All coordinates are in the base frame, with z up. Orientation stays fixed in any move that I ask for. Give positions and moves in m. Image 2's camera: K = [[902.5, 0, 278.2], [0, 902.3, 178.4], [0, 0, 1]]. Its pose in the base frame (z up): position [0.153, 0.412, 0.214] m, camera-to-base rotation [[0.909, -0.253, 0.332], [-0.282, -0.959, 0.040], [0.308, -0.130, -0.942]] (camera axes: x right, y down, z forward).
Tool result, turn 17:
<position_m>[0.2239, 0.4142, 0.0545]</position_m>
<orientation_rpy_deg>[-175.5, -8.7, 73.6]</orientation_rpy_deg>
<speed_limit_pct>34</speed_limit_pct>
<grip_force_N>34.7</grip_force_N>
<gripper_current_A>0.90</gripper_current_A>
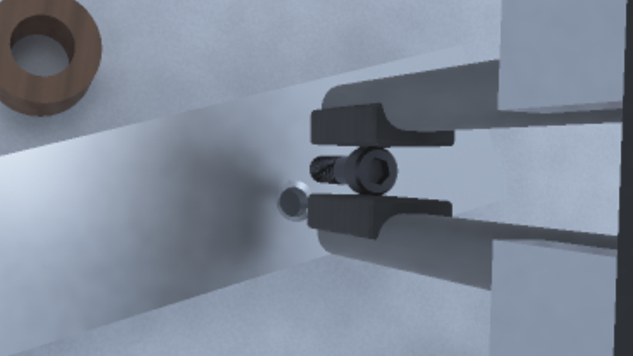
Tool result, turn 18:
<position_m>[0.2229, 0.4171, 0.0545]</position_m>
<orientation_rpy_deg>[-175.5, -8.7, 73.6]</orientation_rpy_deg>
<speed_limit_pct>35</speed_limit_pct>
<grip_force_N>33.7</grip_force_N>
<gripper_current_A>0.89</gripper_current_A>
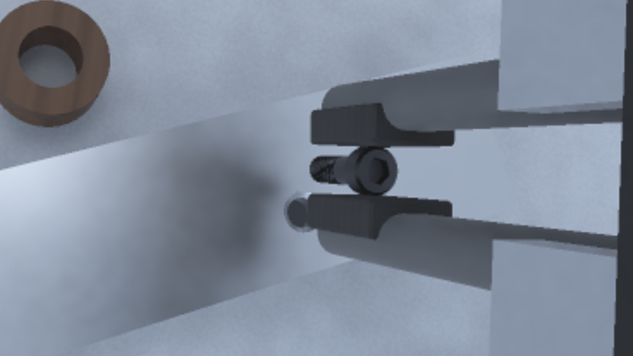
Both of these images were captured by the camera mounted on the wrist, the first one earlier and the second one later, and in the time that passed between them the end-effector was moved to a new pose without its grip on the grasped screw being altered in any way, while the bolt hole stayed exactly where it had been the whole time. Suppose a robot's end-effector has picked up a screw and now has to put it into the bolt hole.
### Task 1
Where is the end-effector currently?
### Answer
[0.2229, 0.4171, 0.0545]
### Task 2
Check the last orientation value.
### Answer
[-175.5, -8.7, 73.6]
